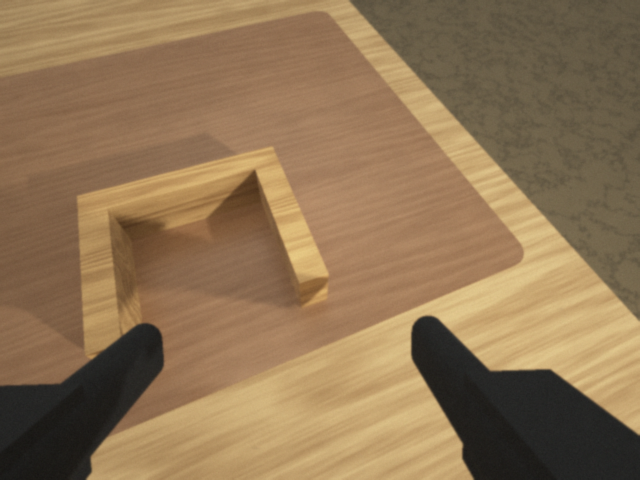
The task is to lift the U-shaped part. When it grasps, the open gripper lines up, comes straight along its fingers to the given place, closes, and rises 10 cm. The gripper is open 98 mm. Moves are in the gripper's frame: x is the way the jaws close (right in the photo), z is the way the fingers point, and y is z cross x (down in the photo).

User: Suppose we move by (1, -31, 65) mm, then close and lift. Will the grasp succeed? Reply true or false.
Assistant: true

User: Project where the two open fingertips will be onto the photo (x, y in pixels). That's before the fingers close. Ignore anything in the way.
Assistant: (207, 246) and (383, 243)
